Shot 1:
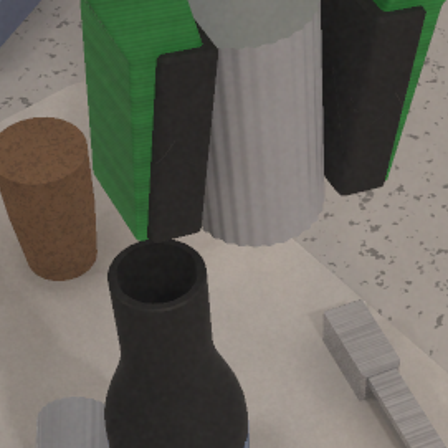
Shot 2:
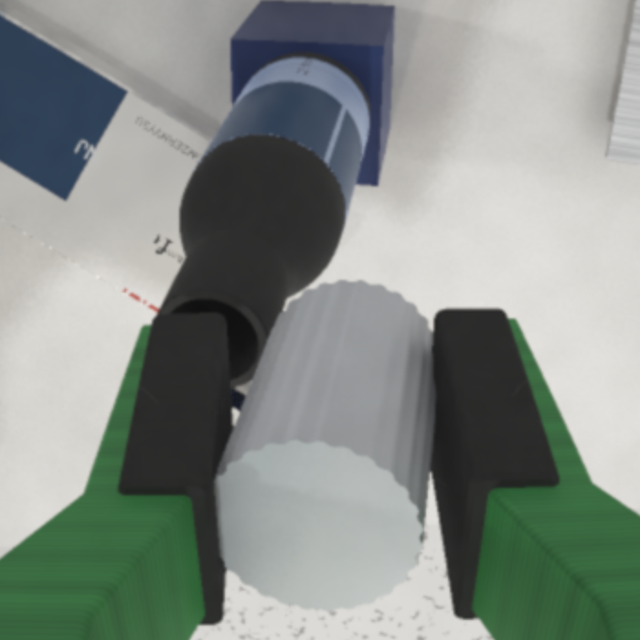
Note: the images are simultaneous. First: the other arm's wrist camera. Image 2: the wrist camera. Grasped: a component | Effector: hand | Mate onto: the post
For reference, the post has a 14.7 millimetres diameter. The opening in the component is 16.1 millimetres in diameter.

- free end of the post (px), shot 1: (156, 272)
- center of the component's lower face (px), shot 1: (258, 201)
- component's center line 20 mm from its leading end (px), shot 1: (248, 81)
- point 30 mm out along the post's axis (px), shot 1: (133, 101)
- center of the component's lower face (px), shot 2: (353, 357)
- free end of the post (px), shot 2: (210, 341)
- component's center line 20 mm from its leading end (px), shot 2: (330, 458)
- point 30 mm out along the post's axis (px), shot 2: (143, 506)
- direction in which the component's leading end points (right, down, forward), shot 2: [0.17, -0.55, 0.82]
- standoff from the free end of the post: 4.2 mm
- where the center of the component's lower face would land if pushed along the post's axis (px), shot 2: (357, 337)
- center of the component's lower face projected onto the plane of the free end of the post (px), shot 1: (258, 222)
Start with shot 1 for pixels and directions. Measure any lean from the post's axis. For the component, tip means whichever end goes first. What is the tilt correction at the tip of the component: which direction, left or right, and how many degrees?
Left, 2°
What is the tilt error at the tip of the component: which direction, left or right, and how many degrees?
Right, 2°
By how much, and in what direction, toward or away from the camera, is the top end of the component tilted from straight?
3° away from the camera
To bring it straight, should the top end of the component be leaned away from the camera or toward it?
Lean it 3 degrees toward the camera.
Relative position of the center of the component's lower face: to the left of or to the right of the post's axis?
right
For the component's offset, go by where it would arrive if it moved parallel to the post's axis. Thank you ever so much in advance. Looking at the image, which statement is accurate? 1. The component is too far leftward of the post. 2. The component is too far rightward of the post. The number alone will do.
2
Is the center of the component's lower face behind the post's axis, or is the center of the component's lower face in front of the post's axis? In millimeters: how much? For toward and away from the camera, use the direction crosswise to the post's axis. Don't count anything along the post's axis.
8.7 mm behind
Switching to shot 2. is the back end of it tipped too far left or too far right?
left
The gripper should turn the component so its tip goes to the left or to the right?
So the tip goes to the left.
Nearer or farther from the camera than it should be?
nearer
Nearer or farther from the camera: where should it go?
farther
